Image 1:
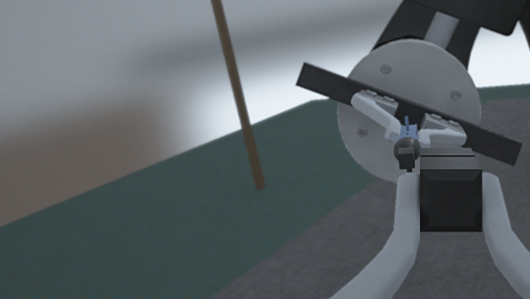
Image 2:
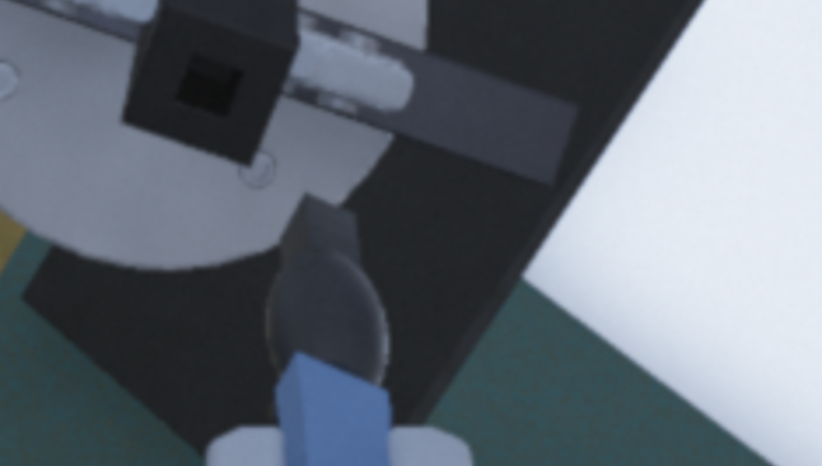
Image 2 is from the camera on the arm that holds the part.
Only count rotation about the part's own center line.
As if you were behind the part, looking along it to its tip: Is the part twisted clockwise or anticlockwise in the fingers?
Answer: clockwise
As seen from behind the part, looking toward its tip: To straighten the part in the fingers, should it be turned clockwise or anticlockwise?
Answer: anticlockwise
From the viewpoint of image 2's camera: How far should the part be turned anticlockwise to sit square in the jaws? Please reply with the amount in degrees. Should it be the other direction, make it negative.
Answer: 26
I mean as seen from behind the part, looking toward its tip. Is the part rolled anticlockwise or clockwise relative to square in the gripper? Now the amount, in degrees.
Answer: 26° clockwise
